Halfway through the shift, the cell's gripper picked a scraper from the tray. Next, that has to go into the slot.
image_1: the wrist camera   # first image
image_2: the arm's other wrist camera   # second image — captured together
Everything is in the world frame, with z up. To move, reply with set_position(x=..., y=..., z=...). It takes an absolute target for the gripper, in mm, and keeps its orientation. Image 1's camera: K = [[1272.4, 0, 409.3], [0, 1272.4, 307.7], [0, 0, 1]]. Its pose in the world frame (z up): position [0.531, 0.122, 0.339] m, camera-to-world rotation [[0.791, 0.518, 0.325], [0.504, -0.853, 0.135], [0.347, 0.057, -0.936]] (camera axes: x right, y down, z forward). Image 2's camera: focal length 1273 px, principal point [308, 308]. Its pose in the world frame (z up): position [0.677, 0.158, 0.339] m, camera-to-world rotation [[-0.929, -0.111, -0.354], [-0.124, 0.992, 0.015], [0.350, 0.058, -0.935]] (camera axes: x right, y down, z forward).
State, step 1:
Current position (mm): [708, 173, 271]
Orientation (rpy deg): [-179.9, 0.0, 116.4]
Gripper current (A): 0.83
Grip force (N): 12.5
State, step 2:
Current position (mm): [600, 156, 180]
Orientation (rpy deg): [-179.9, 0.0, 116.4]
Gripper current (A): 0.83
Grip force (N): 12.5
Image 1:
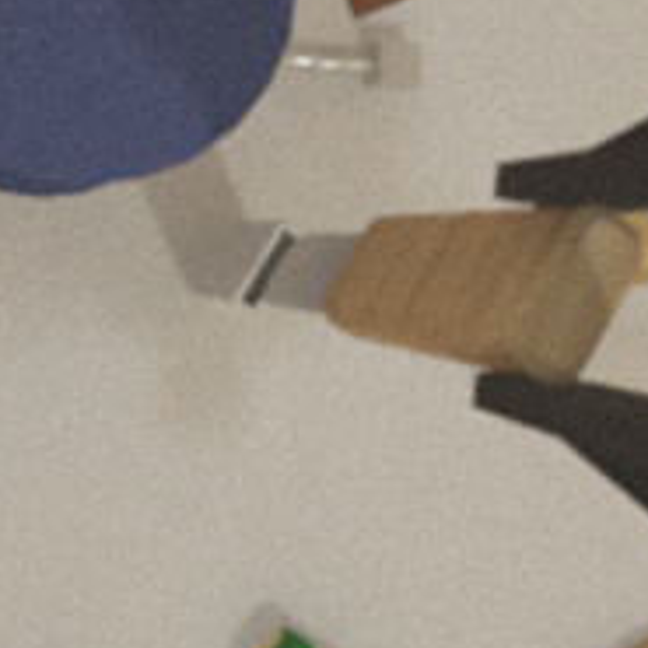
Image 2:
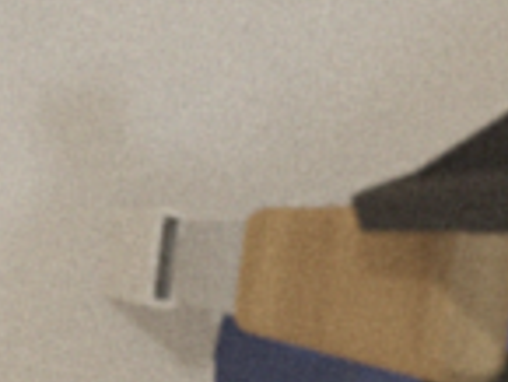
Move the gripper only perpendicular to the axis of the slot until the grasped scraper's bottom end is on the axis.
set_position(x=600, y=156, z=180)
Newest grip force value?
12.5 N
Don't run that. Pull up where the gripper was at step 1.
[708, 173, 271]
